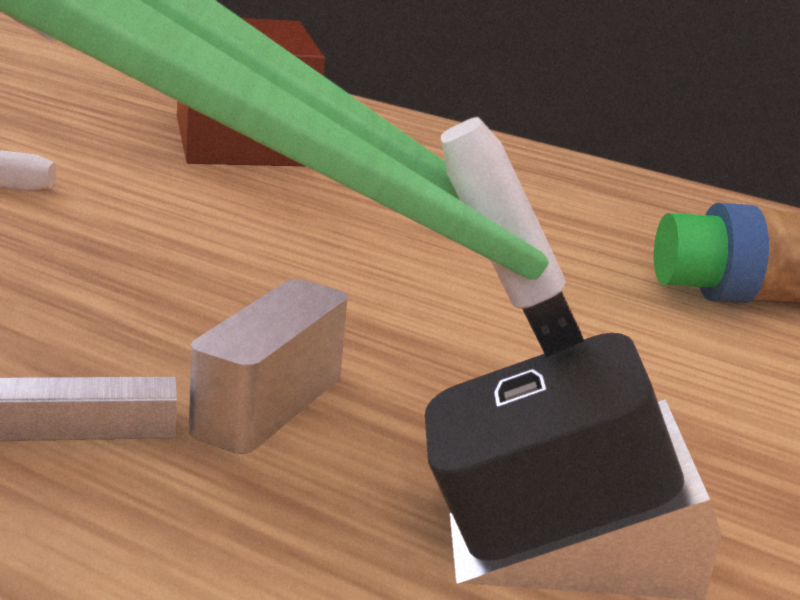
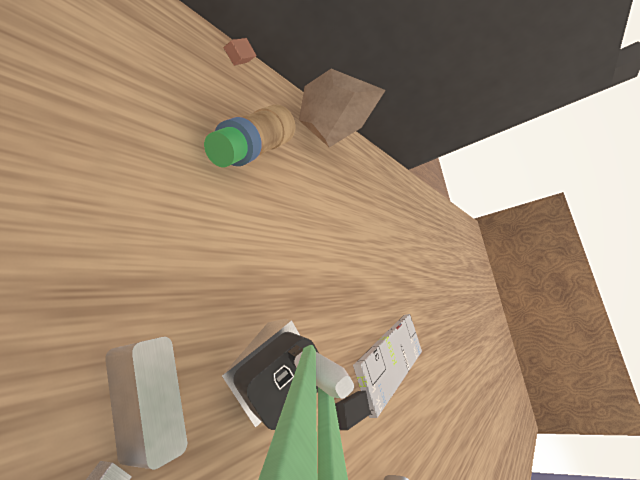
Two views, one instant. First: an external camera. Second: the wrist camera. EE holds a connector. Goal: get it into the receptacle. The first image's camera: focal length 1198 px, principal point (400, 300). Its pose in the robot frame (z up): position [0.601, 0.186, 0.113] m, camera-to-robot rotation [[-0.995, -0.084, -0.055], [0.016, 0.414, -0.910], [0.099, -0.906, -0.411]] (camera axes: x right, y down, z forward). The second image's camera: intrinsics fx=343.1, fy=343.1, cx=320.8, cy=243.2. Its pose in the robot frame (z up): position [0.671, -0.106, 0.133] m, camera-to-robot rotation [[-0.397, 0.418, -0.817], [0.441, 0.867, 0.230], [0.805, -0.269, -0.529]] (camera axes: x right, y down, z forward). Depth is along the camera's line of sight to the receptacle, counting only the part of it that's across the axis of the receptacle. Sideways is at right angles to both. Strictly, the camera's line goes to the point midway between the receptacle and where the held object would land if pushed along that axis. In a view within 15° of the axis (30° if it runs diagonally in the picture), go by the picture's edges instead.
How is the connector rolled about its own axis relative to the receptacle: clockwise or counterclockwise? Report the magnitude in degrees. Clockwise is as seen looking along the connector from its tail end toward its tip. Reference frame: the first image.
0°
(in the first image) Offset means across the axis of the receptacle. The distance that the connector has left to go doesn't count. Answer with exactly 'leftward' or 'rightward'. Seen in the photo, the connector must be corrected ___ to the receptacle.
leftward
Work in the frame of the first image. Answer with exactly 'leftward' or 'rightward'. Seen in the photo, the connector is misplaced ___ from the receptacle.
rightward
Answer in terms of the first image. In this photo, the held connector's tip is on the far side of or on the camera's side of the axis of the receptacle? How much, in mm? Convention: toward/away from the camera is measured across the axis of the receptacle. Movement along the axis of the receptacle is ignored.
6 mm to the far side
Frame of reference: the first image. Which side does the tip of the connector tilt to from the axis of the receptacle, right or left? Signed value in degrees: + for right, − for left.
4
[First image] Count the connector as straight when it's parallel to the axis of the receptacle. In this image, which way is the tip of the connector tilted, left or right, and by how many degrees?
Right, 4 degrees
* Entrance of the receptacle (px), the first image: (518, 386)
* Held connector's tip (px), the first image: (562, 341)
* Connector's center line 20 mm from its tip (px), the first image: (521, 256)
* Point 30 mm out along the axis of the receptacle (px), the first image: (464, 252)
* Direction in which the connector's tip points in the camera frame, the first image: [0.44, 0.81, 0.38]
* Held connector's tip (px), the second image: (295, 353)
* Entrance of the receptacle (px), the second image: (283, 376)
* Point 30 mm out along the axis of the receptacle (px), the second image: (313, 395)
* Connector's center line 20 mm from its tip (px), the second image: (313, 365)
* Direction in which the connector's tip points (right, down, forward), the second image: [-0.48, 0.01, 0.88]
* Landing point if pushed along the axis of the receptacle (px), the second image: (293, 352)
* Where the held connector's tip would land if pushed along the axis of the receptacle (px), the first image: (567, 352)
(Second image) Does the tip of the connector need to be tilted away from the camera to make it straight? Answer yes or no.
no
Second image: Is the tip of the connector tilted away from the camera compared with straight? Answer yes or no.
yes
